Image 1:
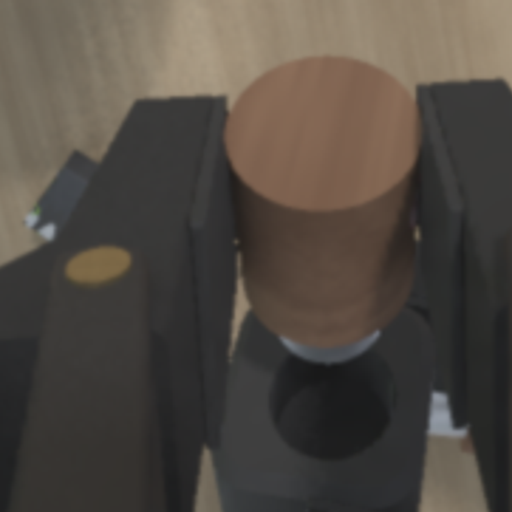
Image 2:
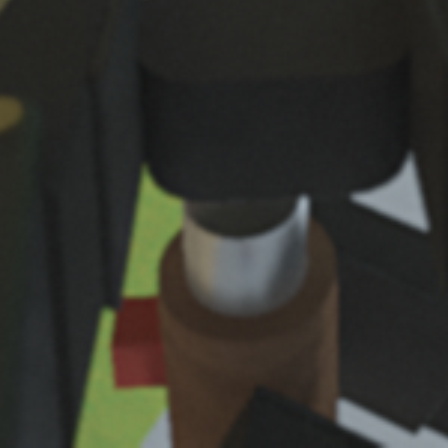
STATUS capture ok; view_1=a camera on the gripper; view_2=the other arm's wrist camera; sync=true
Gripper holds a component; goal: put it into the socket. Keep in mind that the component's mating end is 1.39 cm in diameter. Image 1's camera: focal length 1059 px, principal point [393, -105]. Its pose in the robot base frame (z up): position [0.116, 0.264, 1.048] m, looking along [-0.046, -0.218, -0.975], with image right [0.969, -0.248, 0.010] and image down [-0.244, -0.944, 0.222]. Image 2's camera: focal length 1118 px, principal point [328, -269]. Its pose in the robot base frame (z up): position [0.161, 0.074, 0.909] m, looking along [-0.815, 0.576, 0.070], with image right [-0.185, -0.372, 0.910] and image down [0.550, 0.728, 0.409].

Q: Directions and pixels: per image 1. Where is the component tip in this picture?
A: [329, 312]
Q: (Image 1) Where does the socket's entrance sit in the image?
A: [332, 395]
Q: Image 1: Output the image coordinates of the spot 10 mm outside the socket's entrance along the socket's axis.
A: [330, 353]
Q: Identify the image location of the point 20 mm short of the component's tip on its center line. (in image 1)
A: [326, 216]
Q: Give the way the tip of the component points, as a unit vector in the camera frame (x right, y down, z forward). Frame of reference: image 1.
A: [-0.02, 0.79, 0.61]
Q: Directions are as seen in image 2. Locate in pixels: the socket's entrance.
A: [290, 128]
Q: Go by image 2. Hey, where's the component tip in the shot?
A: [243, 194]
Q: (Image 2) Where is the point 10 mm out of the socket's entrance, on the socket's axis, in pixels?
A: [292, 201]
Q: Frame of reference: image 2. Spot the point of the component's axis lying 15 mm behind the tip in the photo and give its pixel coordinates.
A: [248, 298]
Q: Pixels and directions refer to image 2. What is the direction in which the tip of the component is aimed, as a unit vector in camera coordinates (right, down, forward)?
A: [-0.01, -0.94, -0.34]
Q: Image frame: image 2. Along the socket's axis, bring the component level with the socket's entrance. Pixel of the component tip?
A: [240, 123]
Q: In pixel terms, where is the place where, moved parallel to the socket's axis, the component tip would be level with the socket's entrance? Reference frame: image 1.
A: [331, 353]
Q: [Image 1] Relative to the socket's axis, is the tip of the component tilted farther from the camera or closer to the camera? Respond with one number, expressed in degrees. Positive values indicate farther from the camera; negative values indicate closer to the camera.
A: 0
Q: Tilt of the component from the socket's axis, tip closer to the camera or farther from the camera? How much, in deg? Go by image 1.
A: 0°
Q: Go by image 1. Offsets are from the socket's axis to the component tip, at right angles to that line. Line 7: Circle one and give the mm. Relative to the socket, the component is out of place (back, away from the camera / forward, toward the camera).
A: Back, away from the camera, 5.6 mm
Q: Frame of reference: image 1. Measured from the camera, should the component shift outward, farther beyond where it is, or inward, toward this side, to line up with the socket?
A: Inward
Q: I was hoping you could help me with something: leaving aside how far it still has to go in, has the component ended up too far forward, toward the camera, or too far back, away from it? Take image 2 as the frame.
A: back
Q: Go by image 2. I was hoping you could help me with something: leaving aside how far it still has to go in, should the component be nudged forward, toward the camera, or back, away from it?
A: forward
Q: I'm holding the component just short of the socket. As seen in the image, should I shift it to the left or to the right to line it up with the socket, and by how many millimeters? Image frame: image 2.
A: To the right, 5.5 mm
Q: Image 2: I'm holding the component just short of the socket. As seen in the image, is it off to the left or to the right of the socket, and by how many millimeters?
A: To the left, 5.5 mm
